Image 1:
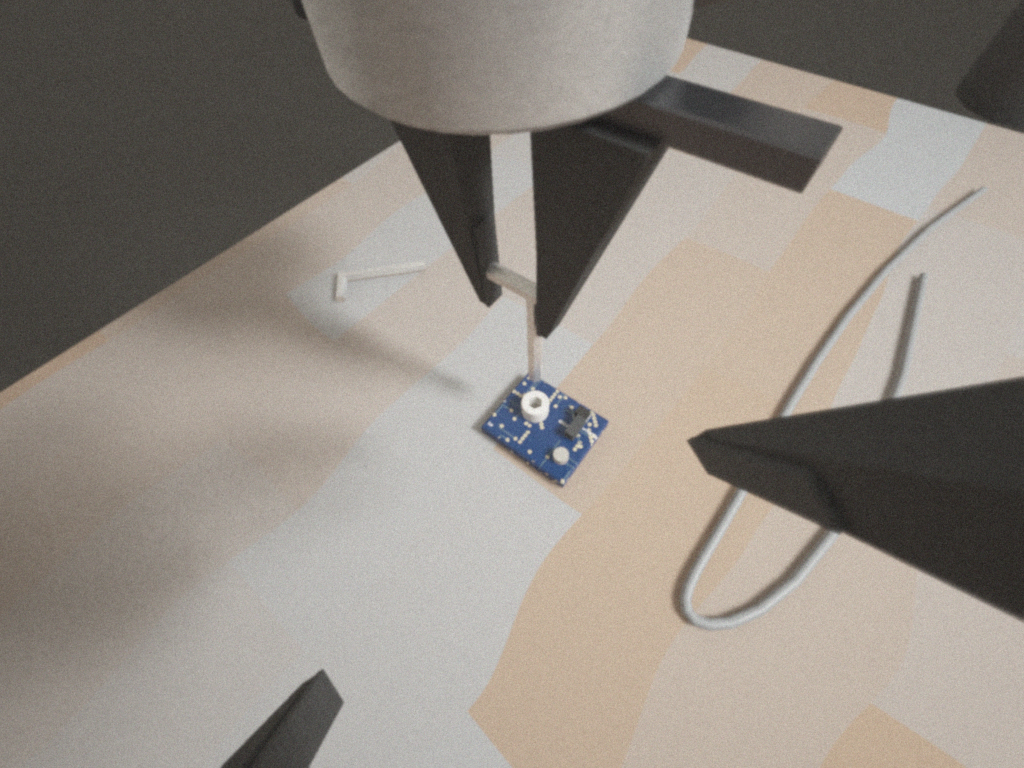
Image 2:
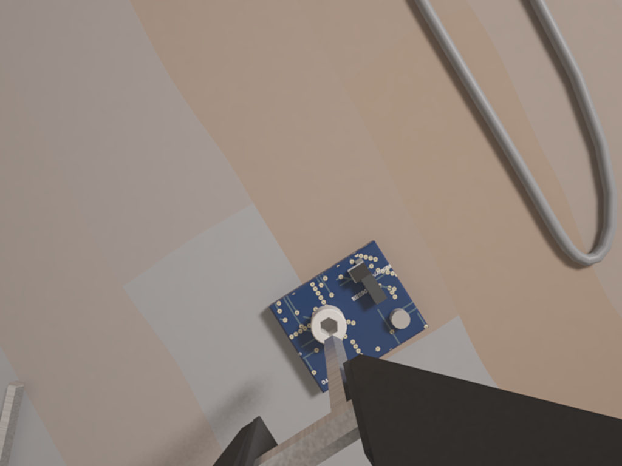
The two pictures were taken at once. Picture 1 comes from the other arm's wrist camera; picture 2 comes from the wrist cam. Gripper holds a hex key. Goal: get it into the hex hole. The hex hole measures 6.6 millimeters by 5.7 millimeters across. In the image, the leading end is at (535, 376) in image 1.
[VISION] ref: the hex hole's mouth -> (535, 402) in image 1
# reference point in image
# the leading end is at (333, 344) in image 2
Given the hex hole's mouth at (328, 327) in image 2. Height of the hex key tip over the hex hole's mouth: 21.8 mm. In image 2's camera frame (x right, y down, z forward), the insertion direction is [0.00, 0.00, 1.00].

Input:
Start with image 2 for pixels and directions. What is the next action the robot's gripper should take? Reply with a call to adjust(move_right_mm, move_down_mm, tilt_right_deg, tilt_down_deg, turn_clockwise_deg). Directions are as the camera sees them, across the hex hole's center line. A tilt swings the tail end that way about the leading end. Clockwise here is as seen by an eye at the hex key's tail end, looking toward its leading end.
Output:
adjust(-0.3, -0.1, 0, 0, 0)
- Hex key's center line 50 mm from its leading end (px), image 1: (534, 289)
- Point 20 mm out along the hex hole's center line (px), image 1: (534, 378)
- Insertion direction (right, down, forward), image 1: [0.04, 0.51, 0.86]
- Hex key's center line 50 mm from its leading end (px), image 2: (348, 428)
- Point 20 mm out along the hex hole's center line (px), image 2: (331, 342)
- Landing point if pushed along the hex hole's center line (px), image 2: (329, 327)
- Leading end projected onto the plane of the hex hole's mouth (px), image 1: (535, 402)
